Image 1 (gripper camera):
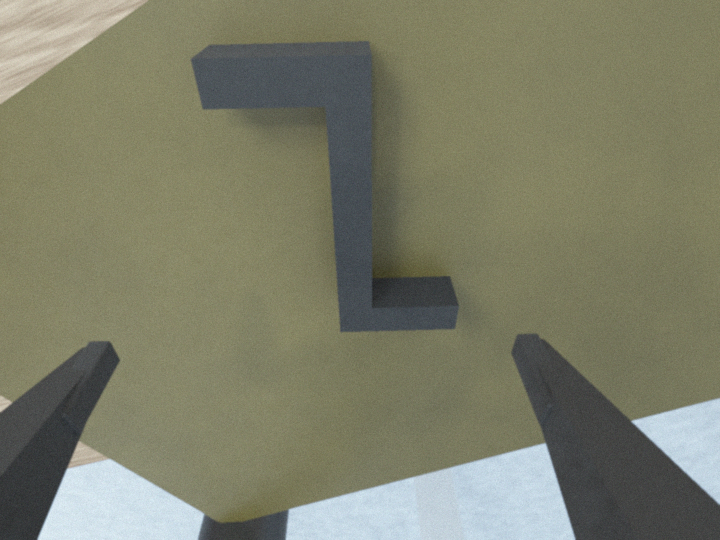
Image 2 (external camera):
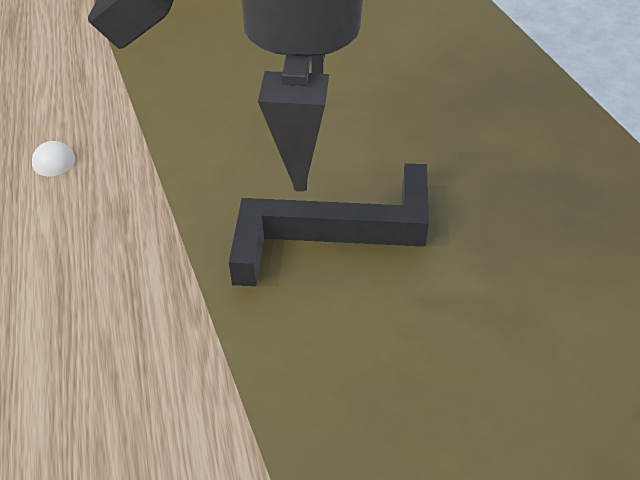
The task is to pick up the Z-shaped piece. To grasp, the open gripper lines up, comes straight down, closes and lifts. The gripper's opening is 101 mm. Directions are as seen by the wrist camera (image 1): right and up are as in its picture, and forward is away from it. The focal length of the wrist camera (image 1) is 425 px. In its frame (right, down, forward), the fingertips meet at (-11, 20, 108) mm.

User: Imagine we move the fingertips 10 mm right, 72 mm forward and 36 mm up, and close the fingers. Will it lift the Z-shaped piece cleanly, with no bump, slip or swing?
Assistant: No
